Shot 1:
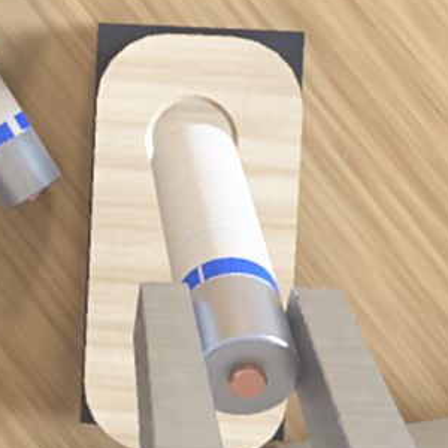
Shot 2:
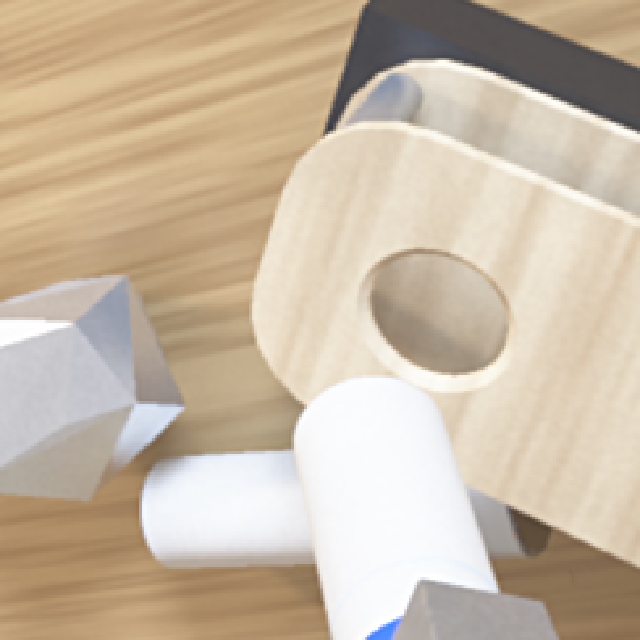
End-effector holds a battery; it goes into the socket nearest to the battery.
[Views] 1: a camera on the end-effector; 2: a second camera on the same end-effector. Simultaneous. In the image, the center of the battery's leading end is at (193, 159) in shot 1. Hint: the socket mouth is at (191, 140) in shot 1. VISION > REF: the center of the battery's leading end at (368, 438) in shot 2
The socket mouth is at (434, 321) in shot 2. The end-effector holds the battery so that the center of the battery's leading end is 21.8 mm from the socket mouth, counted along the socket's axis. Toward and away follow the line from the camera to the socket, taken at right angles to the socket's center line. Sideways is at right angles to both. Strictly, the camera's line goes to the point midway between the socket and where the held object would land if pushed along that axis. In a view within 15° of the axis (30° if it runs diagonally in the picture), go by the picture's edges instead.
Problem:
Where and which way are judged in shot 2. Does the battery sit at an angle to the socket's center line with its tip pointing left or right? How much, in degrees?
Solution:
Left, 25.0 deg
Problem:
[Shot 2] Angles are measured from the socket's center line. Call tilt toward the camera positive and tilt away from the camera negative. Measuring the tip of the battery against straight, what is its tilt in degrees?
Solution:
-14.0°
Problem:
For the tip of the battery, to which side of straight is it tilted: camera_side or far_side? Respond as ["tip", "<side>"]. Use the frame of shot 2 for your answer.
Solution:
["tip", "far_side"]
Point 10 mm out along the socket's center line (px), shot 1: (192, 146)
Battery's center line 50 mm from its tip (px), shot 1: (246, 377)
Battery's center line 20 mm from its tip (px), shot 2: (403, 569)
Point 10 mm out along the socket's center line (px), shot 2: (402, 370)
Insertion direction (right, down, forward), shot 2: [0.48, -0.47, 0.74]
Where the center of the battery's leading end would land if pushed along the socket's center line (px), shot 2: (442, 325)
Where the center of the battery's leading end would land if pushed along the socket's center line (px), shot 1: (191, 144)
